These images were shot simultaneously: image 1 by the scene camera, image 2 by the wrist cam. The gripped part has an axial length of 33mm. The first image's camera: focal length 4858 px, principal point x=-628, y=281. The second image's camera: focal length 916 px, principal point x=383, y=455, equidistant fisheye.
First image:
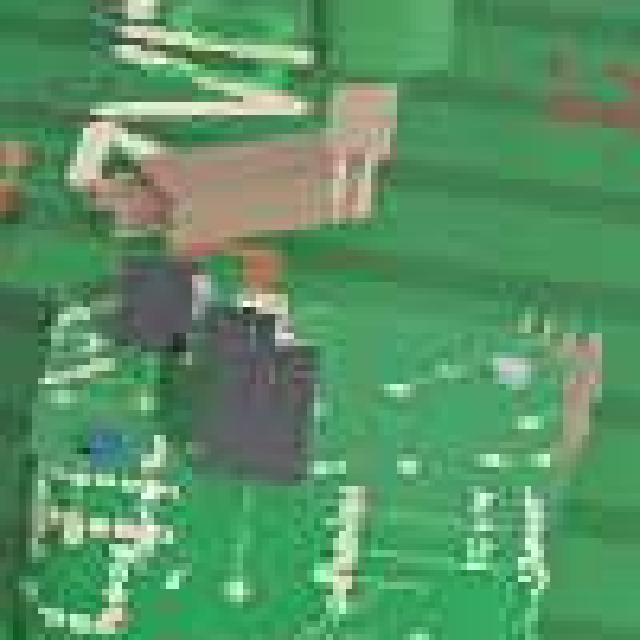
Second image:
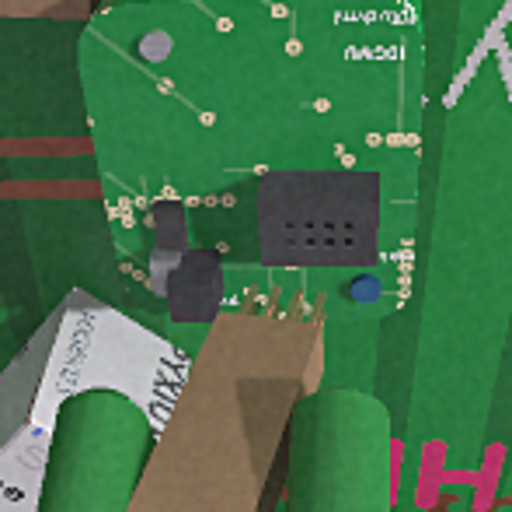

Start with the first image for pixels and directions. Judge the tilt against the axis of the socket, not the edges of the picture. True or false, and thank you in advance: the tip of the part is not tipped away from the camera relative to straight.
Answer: True

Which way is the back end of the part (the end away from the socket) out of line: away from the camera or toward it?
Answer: Away from the camera

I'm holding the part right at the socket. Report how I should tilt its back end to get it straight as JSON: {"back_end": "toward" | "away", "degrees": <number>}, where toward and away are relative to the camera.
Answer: {"back_end": "toward", "degrees": 11}

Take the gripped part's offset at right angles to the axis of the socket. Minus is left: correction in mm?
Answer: -5.9 mm

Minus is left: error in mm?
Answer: 5.9 mm

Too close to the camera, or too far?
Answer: Too far.

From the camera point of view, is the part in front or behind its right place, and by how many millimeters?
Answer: Behind, 2.0 mm

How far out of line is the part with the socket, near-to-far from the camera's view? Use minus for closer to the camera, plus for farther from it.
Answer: +2.0 mm
